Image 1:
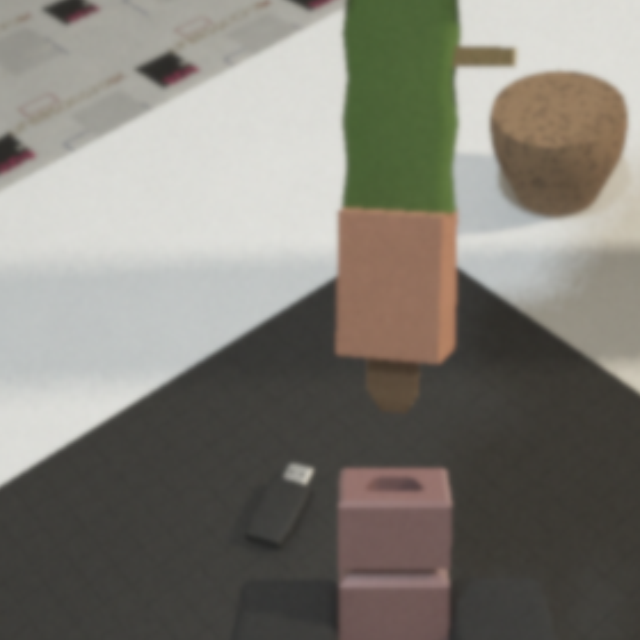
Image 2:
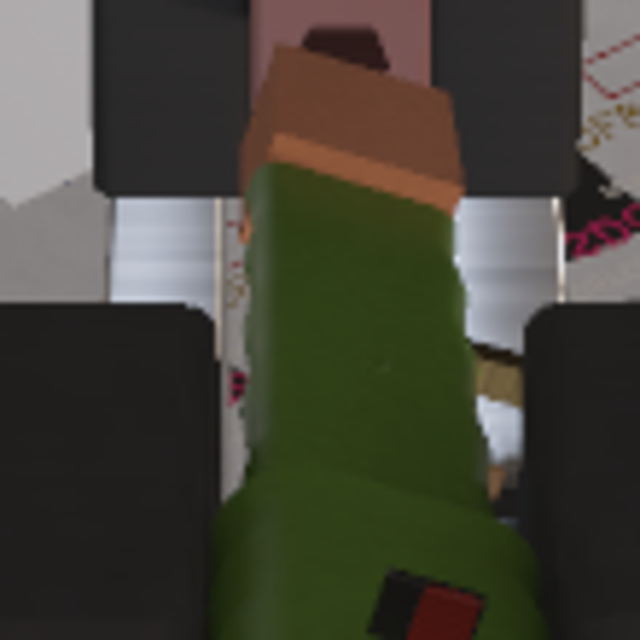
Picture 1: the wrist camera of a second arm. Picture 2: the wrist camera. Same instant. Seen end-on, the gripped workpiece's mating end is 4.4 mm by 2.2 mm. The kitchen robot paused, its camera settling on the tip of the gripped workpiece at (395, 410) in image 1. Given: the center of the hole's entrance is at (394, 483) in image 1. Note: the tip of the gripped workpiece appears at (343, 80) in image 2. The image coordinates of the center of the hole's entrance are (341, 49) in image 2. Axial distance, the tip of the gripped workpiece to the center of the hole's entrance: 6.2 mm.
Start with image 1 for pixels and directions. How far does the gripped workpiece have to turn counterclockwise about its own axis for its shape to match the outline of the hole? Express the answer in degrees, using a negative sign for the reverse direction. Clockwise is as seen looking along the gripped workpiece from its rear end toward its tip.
18
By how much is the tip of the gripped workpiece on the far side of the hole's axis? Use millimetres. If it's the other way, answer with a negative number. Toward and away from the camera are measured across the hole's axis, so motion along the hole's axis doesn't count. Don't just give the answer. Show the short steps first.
Image 1: tip at (395, 410), hole at (394, 483)
Image 2: tip at (343, 80), hole at (341, 49)
Let g be the gap along the axis, d the offset away from image 1's camera, and s the offset to the right in image 1
s ≈ 0.0 mm
In image 1 it looks 6.1 mm out along the axis: 0.9 g + 0.43 d = 6.1
In image 2 it looks 1.5 mm out along the axis: 0.4 g - 0.91 d + 0.06 s = 1.5
Solving: g = 6.3 mm, d = 1.1 mm
Answer: 1.1
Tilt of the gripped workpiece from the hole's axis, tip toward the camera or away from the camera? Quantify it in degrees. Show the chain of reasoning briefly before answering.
If it were straight, the gripped workpiece would be seen about 68° from end-on
It's seen about 73° from end-on
Its rear end leans 73 - 68 = 5° away from the camera, so its tip points toward the camera
Answer: 5° toward
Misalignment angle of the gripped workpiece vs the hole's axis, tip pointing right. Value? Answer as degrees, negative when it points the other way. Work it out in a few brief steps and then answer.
Tip at (395, 410)
30 mm back along its center line: (401, 40)
If it were straight, that would be at (399, 41)
The difference has a component of 2.1 px right
At about 13.05 px/mm, that's 2.1 / 13.05 = 0.2 mm
Its rear end leans asin(0.2 / 30) = 0° that way
Answer: 0
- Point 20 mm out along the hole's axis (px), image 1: (396, 252)
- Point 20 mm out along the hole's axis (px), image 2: (347, 232)
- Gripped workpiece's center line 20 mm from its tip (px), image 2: (353, 244)
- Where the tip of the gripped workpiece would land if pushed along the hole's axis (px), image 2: (341, 30)
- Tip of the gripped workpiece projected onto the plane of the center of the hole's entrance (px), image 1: (394, 478)
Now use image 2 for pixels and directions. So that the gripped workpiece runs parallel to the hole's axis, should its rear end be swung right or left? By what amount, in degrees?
1° left
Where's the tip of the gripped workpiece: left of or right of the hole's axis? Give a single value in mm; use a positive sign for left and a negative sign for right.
-0.1
